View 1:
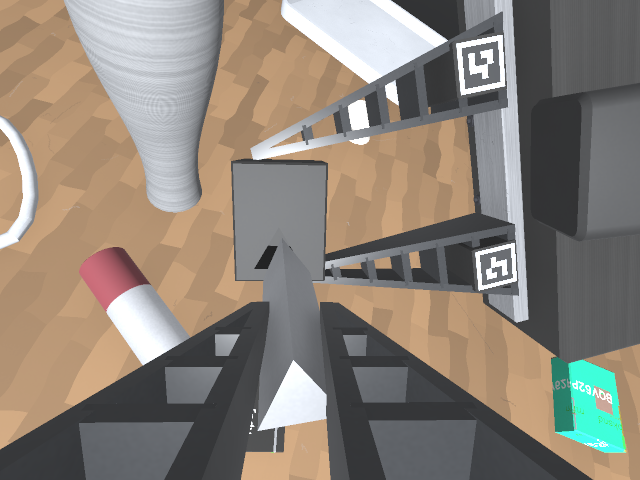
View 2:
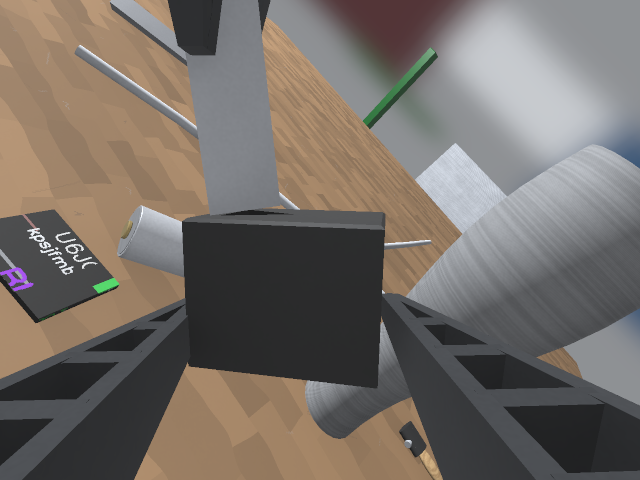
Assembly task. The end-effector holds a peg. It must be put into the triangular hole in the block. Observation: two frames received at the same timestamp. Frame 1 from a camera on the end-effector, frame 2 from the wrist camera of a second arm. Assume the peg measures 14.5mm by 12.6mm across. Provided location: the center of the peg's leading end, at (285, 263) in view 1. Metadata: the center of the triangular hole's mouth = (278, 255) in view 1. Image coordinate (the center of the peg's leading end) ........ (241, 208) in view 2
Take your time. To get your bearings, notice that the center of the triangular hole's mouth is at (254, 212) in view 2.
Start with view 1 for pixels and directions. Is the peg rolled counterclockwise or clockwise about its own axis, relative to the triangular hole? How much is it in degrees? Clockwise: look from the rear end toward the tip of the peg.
counterclockwise, 7°

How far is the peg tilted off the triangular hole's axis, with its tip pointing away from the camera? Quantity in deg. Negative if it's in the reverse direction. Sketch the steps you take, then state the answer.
If it were straight, the peg would be seen about 18° from end-on
It's seen about 23° from end-on
Its rear end leans 23 - 18 = 5° farther from the camera, so its tip points closer to the camera
=> -5

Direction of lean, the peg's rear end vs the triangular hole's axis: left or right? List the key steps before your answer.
Tip at (285, 263)
50 mm back along its center line: (296, 375)
If it were straight, that would be at (277, 352)
The difference has a component of 21.9 px right
At about 5.77 px/mm, that's 21.9 / 5.77 = 3.8 mm
Its rear end leans asin(3.8 / 50) = 4° that way, so its tip points left
=> right

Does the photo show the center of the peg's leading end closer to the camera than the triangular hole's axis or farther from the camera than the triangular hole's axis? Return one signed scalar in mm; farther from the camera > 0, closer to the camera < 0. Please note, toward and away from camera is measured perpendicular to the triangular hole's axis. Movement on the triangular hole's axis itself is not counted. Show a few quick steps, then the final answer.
View 1: tip at (285, 263), triangular hole at (278, 255)
View 2: tip at (241, 208), triangular hole at (254, 212)
Let g be the gap along the axis, d the offset away from view 1's camera, and s the offset to the right in view 1
s ≈ 2.2 mm
In view 1 it looks 2.1 mm out along the axis: 0.29 g + 0.96 d - 0.03 s = 2.1
In view 2 it looks 0.9 mm out along the axis: 1.0 g + 0.04 d - 0.08 s = 0.9
Solving: g = 1.0 mm, d = 2.0 mm
=> 2.0
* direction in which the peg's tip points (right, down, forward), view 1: [-0.13, -0.33, 0.93]
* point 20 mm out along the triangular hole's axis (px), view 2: (253, 116)
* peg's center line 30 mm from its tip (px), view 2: (221, 55)
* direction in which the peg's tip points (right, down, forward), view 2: [0.09, 0.97, 0.21]
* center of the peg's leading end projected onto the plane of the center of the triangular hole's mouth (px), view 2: (241, 213)
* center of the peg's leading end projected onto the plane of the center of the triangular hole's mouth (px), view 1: (285, 262)

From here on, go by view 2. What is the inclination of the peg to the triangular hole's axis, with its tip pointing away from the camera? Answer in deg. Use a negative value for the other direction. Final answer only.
2
